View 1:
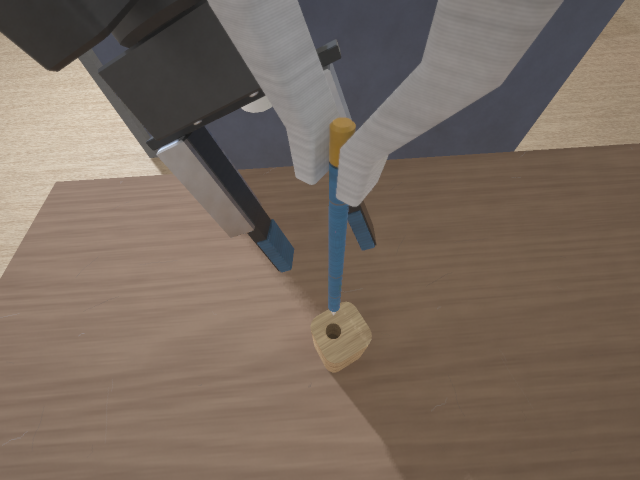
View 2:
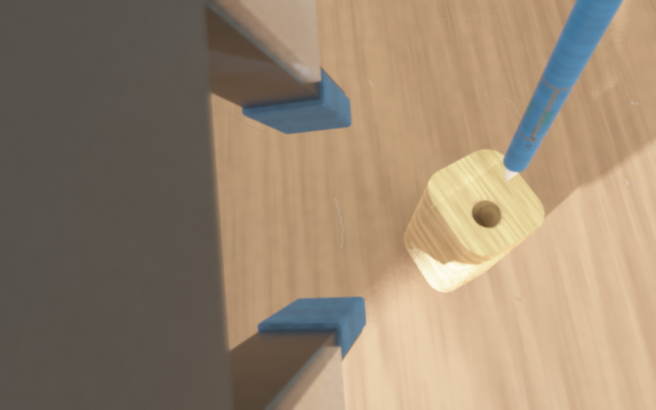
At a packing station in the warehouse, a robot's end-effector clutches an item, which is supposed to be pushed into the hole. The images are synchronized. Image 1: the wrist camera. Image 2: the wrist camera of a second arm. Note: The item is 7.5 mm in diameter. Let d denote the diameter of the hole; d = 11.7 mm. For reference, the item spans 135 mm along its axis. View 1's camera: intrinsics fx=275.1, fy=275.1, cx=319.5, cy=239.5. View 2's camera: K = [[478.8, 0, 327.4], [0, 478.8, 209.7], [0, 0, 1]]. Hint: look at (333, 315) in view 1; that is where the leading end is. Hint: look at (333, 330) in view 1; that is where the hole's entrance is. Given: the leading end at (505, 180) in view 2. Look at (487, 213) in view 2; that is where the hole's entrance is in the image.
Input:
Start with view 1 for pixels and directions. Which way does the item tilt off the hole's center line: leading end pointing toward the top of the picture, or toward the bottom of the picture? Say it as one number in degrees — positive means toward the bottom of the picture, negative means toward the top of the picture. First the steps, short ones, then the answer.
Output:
Leading end at (333, 315)
50 mm back along its center line: (335, 276)
If it were straight, that would be at (335, 287)
The difference has a component of 11.2 px toward the top of the picture
At about 1.81 px/mm, that's 11.2 / 1.81 = 6.2 mm
Its rear end leans asin(6.2 / 50) = 7° that way, so its leading end points toward the bottom of the picture
Answer: 7
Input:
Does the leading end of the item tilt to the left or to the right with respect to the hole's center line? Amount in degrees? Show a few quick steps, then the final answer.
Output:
Leading end at (333, 315)
50 mm back along its center line: (335, 276)
If it were straight, that would be at (335, 287)
The difference has a component of 0.4 px to the right
At about 1.94 px/mm, that's 0.4 / 1.94 = 0.2 mm
Its rear end leans asin(0.2 / 50) = 0° that way
Answer: 0°
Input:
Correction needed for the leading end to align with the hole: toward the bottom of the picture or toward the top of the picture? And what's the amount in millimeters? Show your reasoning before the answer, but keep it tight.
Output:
Leading end at (333, 315), hole at (333, 330)
Gap along the axis ≈ 29.9 mm
Pushed straight in, it lands at (332, 326)
Its miss has a component of 4.6 px toward the top of the picture
Scale that way ≈ 1.35 px/mm
Offset = 4.6 / 1.35 = 3.4 mm
Answer: Down, 3.4 mm
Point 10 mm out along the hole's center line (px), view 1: (333, 327)
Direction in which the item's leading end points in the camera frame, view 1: [0.02, 0.62, 0.79]
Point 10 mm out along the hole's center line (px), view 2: (495, 203)
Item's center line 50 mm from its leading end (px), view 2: (553, 88)
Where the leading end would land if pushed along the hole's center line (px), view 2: (478, 214)
